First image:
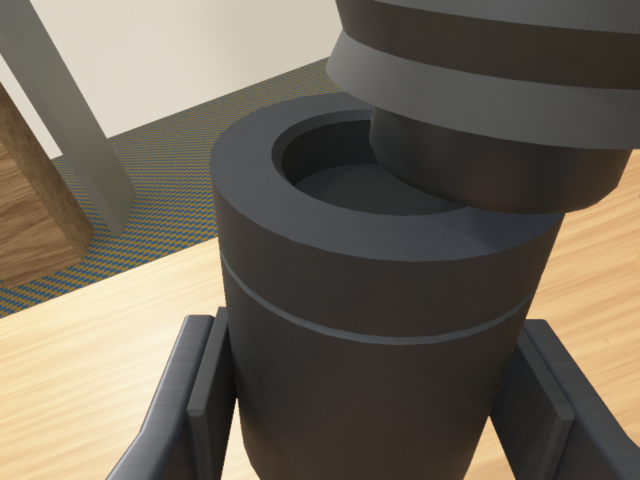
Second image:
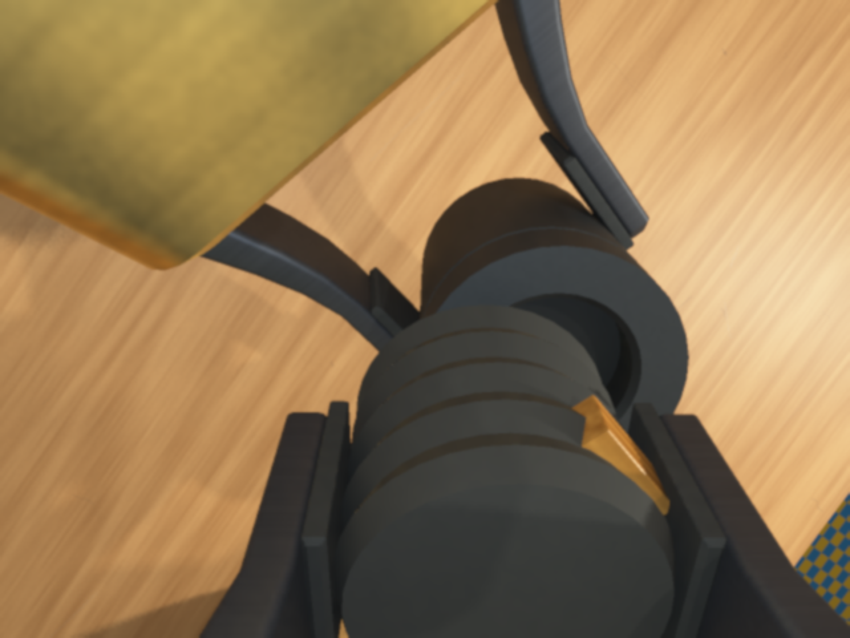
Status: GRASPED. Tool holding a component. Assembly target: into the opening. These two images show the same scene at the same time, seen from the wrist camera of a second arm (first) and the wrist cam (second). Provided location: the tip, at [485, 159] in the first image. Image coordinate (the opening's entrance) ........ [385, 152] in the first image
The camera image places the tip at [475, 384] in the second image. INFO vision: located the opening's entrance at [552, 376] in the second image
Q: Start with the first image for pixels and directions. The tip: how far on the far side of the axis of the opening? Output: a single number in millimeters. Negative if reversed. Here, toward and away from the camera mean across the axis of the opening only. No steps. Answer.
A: -3.8

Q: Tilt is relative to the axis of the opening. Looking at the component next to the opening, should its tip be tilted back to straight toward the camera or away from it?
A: Its tip should be tilted back away from the camera.

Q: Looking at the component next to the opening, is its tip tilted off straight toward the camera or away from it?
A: Its tip is tilted off toward the camera.

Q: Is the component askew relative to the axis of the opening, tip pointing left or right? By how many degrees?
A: 1 degree left
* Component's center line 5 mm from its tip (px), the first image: [502, 92]
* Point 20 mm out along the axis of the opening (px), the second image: [592, 488]
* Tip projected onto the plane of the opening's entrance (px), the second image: [474, 373]
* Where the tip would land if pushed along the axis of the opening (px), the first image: [478, 187]

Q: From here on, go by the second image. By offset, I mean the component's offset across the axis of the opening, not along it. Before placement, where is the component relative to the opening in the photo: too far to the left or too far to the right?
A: It's too far to the left.

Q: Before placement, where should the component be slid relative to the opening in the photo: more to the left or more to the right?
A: It should be slid more to the right.
